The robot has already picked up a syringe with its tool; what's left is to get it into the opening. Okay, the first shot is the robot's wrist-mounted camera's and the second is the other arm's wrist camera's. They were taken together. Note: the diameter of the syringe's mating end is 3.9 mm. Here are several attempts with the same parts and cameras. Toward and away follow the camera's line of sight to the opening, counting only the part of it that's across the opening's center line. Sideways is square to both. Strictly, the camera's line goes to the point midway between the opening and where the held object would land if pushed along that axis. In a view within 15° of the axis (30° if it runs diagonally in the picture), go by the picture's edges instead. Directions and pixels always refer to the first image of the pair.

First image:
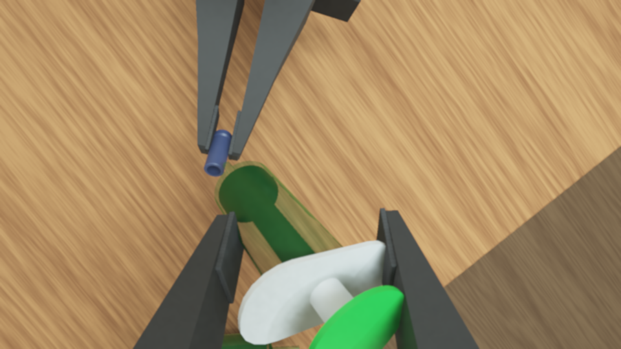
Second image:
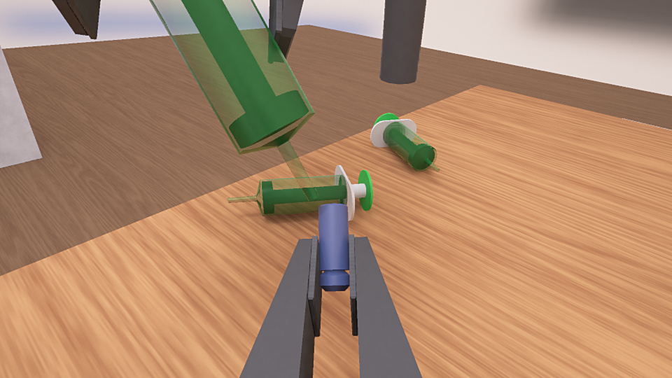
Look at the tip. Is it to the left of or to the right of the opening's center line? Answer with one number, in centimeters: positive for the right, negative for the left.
0.4
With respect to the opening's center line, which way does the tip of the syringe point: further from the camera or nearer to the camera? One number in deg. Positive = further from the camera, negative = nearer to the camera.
25
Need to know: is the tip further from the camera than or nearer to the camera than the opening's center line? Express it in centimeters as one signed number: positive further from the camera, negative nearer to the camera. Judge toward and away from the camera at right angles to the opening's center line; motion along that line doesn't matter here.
-0.7

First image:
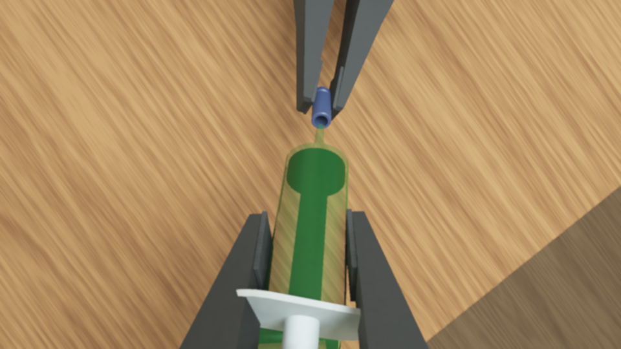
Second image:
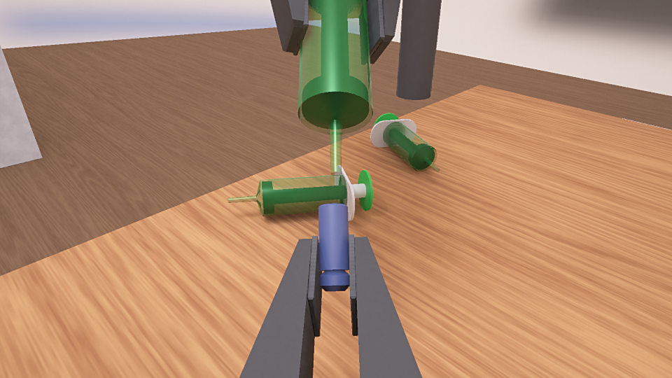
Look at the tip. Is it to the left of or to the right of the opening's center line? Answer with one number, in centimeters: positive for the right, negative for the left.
0.0
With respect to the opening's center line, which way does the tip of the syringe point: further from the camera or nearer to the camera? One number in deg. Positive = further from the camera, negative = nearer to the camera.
-8
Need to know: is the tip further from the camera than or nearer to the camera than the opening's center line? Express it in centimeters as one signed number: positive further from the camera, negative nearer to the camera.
-0.3

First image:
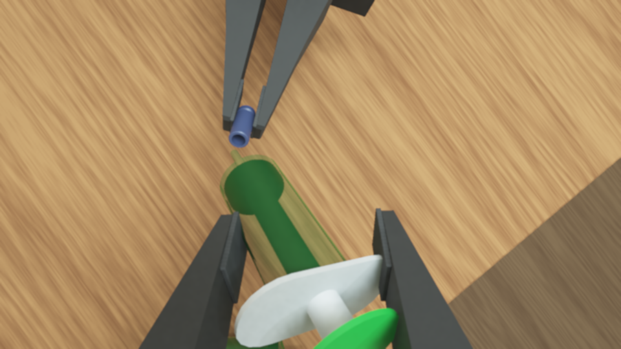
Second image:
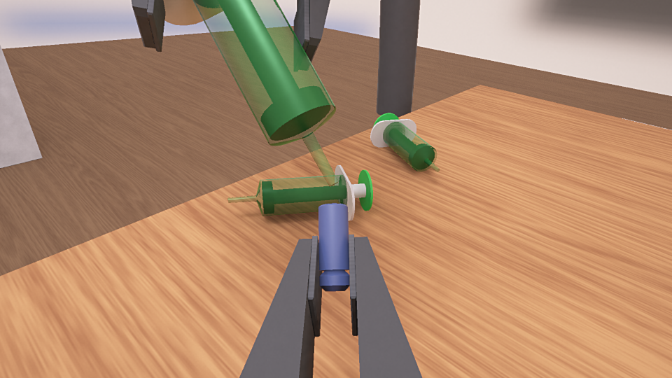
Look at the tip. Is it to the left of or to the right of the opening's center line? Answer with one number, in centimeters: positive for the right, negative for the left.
0.0
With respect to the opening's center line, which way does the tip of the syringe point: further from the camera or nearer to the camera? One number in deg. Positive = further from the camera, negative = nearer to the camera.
12
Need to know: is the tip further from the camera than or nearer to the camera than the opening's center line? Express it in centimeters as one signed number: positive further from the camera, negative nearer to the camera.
0.2
